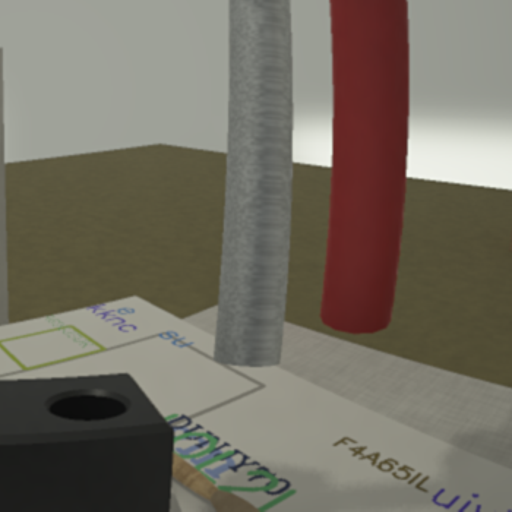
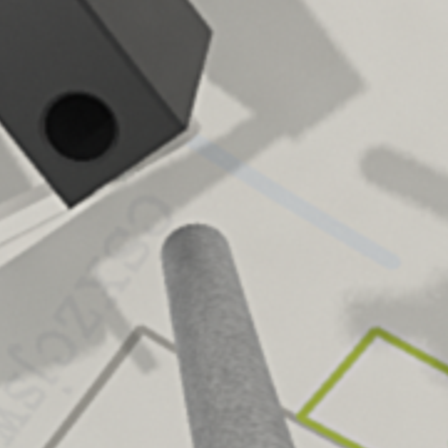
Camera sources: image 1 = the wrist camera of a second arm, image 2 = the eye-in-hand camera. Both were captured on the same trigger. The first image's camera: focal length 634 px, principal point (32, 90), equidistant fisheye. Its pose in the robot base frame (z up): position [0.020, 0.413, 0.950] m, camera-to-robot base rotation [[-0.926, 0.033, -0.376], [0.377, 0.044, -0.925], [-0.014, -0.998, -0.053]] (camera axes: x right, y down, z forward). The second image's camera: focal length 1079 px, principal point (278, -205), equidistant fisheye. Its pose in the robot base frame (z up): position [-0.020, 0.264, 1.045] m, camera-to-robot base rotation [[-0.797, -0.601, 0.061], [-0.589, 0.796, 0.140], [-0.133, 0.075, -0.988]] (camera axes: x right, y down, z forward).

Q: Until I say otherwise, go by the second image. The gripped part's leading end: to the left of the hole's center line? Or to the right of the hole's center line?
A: right

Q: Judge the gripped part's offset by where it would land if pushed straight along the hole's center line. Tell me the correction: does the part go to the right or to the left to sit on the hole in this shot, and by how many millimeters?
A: To the left, 22.5 millimeters

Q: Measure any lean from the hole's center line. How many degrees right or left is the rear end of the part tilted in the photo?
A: 9.2° right.

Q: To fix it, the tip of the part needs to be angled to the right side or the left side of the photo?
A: It needs to be angled to the right side.

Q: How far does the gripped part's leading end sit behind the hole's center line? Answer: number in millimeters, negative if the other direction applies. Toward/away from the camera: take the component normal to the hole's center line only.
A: 11.8

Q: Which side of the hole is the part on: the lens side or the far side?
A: the far side
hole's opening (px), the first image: (87, 404)
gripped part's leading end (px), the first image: (246, 360)
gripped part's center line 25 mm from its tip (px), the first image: (258, 200)
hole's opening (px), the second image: (78, 129)
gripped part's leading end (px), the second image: (195, 254)
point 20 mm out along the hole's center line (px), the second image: (52, 174)
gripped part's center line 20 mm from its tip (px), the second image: (210, 316)
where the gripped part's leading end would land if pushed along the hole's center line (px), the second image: (196, 246)
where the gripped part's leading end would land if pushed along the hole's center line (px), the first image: (245, 379)

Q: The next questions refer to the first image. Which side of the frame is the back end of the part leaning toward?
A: Right

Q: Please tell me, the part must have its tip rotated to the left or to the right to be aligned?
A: To the right.
